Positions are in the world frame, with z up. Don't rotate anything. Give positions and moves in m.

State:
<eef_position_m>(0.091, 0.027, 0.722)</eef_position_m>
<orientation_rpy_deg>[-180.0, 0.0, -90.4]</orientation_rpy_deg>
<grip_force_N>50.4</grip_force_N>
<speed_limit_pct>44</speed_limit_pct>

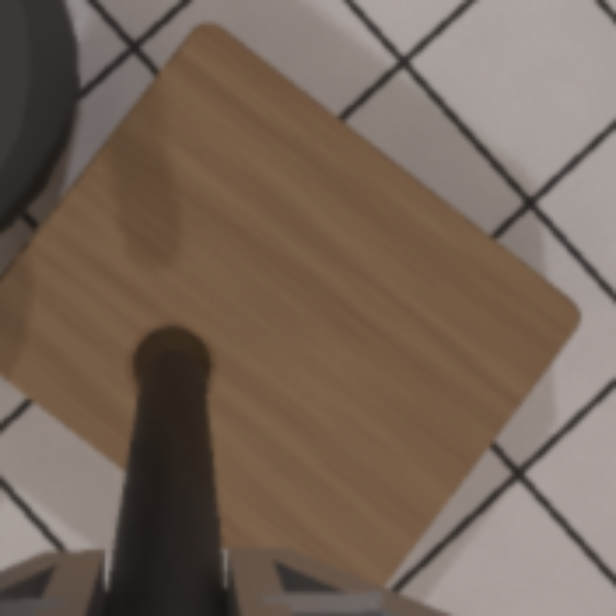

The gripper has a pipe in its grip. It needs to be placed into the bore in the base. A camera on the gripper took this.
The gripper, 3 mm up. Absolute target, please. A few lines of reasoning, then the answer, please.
Now at (0.091, 0.027, 0.722)
Move by (0.000, 0.000, 0.003)
x: 0.091 + 0.000 = 0.091
y: 0.027 + 0.000 = 0.027
z: 0.722 + 0.003 = 0.725
So: (0.091, 0.027, 0.725)
